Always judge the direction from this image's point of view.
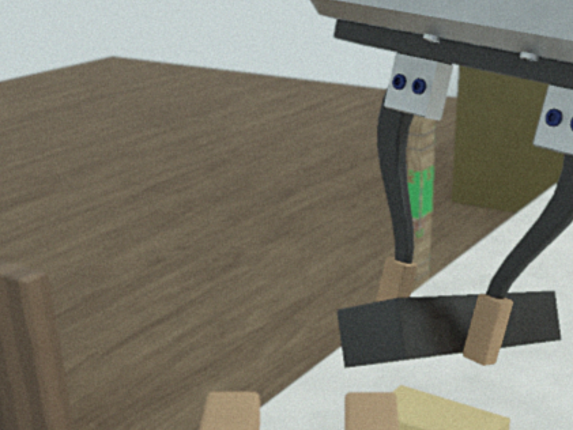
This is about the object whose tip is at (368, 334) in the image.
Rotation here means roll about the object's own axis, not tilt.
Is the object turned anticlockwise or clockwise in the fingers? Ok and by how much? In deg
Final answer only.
anticlockwise, 27°

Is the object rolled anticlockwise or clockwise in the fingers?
anticlockwise
